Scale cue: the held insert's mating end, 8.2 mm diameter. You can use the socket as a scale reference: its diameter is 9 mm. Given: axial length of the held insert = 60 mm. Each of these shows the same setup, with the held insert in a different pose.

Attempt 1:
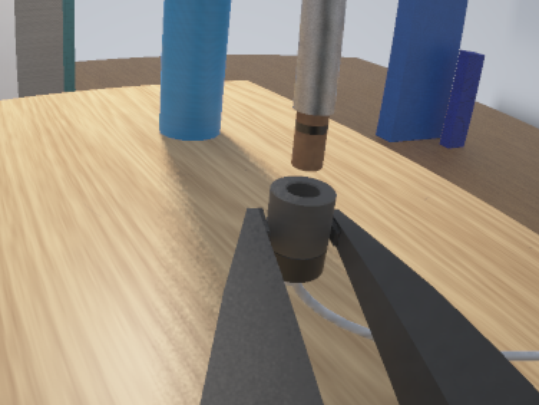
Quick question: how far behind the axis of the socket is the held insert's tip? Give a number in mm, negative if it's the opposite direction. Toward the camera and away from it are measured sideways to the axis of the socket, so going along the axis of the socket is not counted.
0.0
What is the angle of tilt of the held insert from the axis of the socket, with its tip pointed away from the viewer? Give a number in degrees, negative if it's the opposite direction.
0.0
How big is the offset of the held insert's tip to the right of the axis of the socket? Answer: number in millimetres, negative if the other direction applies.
0.0
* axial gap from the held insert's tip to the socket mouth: 6.6 mm

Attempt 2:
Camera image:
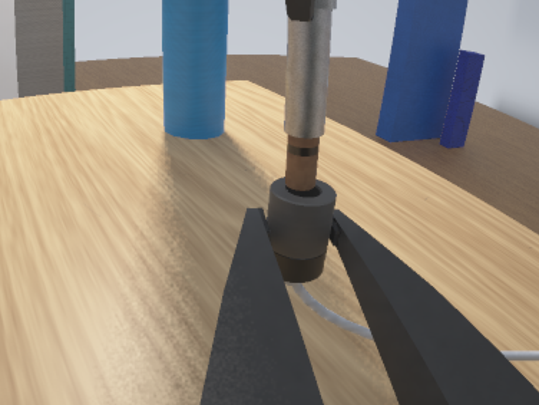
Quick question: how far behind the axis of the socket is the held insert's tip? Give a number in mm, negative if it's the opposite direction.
2.1
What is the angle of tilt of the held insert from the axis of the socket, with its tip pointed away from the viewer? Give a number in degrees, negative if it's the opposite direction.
2.2
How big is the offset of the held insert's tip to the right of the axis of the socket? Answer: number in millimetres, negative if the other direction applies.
-1.1
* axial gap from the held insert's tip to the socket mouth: 0.4 mm

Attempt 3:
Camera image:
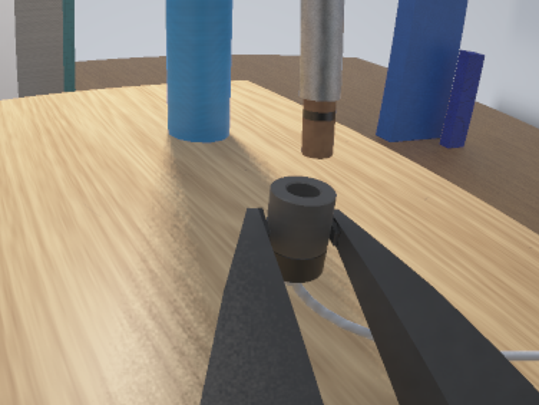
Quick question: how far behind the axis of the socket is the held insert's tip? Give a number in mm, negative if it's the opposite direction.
1.2
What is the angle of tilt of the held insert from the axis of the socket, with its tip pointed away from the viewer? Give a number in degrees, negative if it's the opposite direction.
-1.2
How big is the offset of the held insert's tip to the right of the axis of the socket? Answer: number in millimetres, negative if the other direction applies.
2.2
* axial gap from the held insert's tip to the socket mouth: 9.7 mm

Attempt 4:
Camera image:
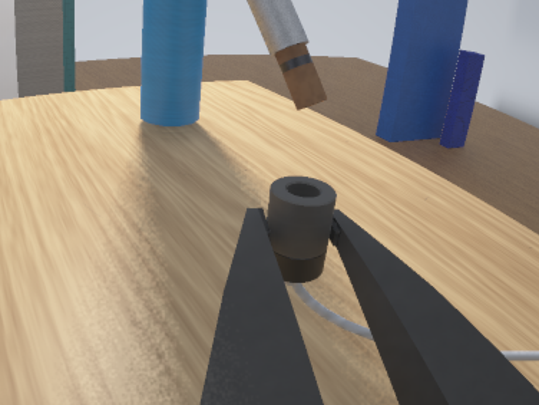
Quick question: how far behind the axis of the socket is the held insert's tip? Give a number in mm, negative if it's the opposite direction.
1.3
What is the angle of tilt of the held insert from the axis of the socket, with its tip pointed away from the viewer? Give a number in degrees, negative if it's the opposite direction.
-16.0
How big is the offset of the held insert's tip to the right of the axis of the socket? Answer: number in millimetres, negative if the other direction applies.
-0.4
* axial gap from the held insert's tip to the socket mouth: 22.3 mm

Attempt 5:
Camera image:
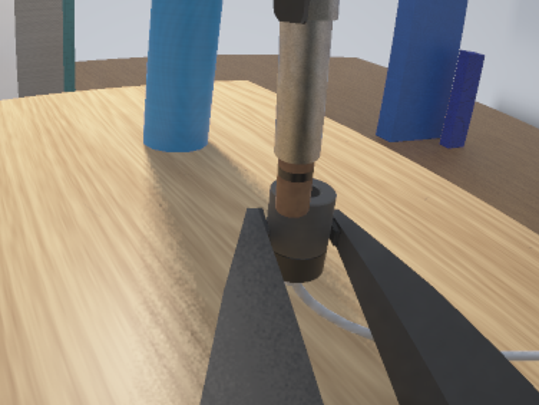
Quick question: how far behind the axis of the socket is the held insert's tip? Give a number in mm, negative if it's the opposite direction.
-13.1
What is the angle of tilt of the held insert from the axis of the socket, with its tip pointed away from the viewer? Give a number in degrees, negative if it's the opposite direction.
8.2
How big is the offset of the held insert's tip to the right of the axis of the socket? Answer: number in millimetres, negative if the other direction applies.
-2.3
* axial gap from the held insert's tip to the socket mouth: 0.7 mm

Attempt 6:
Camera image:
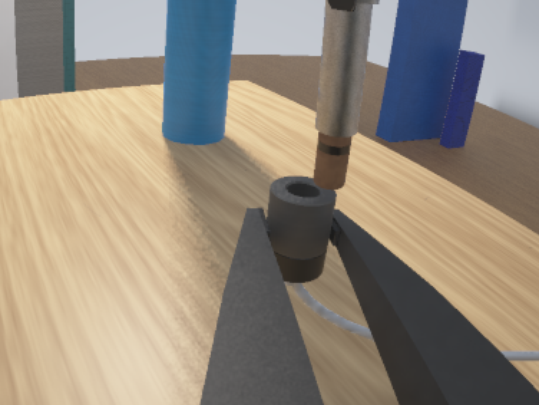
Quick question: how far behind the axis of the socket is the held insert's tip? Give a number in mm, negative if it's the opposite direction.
-1.8
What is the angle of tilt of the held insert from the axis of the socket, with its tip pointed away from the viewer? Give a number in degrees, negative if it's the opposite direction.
6.3
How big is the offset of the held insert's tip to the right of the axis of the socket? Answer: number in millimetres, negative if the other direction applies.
6.2
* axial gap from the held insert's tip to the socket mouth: 3.9 mm

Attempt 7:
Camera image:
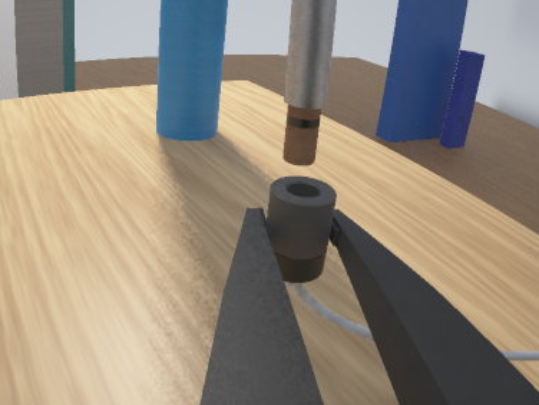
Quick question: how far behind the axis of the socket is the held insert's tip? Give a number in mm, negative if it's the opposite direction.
-1.3
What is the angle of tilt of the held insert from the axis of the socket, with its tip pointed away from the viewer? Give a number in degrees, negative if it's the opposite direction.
0.0
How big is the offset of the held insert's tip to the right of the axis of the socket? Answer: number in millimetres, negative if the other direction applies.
-2.2
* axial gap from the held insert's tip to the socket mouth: 8.4 mm

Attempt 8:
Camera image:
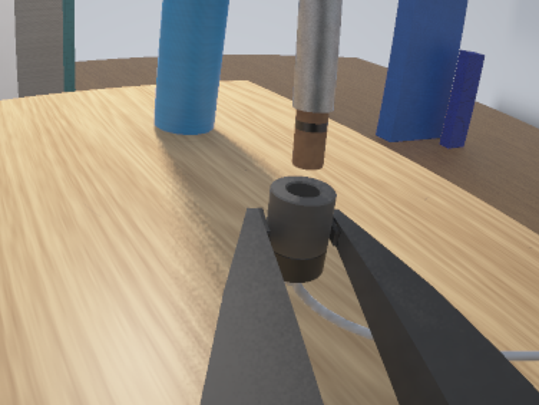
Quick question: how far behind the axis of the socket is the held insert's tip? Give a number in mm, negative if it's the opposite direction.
0.1
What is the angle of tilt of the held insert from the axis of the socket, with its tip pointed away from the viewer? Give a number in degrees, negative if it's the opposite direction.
-3.1
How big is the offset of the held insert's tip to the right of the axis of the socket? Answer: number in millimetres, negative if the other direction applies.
0.2
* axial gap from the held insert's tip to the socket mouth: 6.8 mm
